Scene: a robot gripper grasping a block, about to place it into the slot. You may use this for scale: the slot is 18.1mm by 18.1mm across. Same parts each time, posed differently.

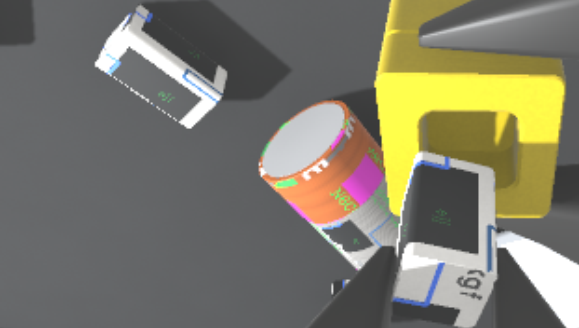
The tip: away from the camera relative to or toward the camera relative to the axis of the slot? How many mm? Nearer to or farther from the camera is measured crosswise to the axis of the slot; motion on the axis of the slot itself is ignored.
away, 6.6 mm

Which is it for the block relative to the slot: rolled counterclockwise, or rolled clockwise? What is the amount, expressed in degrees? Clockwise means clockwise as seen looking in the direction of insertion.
clockwise, 16°

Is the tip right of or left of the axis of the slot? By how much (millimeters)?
left, 4.4 mm

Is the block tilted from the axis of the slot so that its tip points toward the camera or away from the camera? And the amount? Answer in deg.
0°
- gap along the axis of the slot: 2.7 mm

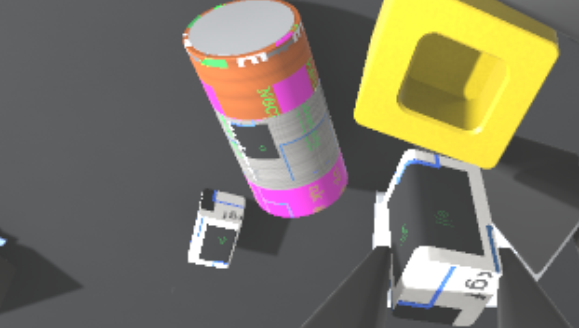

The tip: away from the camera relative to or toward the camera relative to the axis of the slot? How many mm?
away, 9.9 mm

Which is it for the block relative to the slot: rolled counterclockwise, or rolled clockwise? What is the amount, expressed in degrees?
0°

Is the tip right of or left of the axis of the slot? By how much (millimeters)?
left, 3.0 mm

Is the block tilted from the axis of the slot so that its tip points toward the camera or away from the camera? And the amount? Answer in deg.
toward, 3°
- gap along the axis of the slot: 19.8 mm

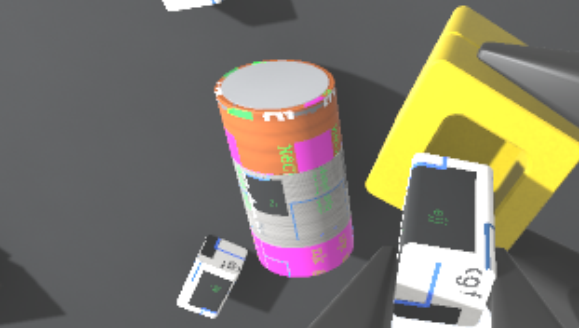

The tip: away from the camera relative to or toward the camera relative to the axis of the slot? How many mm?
away, 2.9 mm

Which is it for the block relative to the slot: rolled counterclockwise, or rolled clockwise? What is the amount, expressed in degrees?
counterclockwise, 16°

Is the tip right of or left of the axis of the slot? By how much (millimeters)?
left, 3.5 mm

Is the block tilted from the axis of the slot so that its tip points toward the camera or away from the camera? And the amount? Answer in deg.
toward, 7°
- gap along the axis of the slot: 4.4 mm

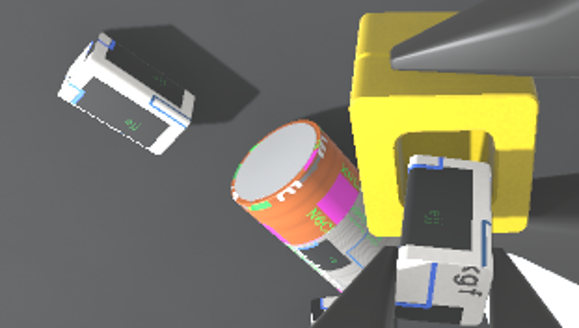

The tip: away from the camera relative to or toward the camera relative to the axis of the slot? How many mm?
away, 3.5 mm

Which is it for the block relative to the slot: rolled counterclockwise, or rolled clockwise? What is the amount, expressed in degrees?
clockwise, 7°

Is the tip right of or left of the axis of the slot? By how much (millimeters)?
left, 0.2 mm

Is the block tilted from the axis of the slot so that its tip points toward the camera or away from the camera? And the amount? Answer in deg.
0°
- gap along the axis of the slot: 0.7 mm

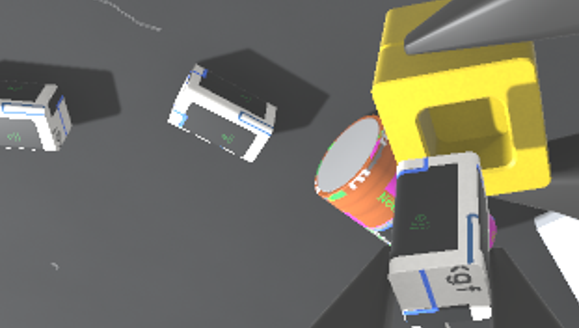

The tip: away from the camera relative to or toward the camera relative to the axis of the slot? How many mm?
toward, 1.8 mm

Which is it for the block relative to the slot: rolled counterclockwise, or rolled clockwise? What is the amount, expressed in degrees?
clockwise, 3°

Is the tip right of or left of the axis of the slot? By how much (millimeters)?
left, 4.4 mm

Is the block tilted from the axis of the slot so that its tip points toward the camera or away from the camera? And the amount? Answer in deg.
toward, 2°
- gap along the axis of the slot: 17.4 mm

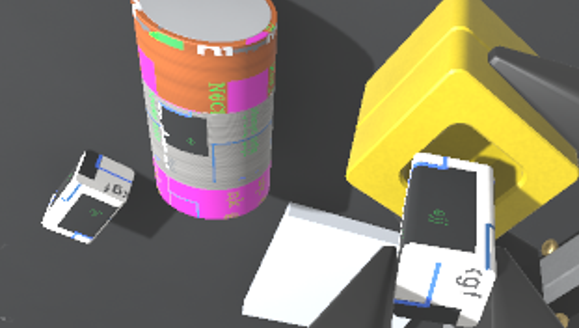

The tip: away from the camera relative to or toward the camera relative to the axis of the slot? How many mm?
away, 3.1 mm

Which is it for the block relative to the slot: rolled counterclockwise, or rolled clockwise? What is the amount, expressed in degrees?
counterclockwise, 30°

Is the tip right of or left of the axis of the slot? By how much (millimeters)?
left, 2.9 mm

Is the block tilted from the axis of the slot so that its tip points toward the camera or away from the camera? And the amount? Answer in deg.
0°
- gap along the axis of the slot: 0.2 mm
